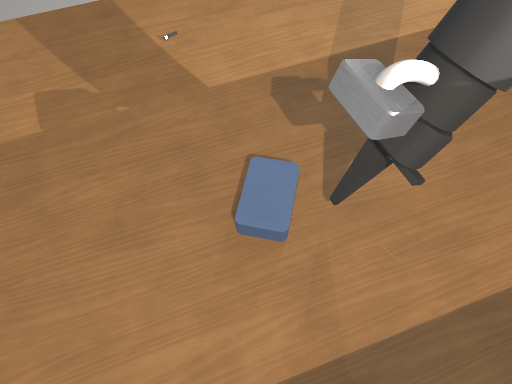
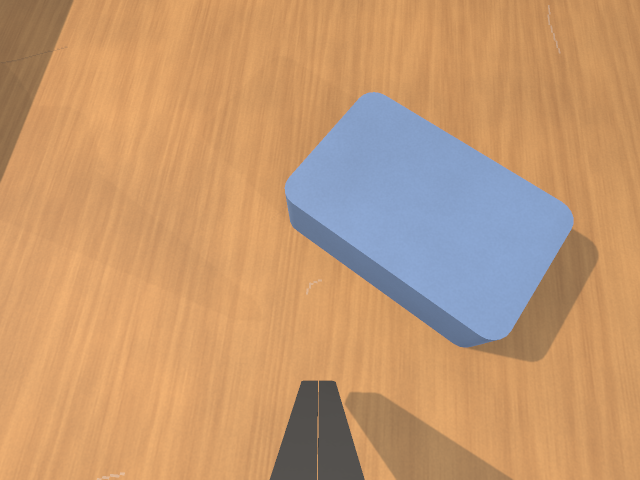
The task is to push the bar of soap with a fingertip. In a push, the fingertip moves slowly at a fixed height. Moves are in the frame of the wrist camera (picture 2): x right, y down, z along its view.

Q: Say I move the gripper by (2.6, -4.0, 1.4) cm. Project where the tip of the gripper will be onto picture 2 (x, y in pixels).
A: (398, 248)

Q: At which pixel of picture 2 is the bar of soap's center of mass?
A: (418, 217)

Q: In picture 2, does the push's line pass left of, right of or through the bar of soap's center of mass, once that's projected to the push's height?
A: Through it

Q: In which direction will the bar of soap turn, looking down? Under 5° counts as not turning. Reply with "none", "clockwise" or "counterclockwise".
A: none
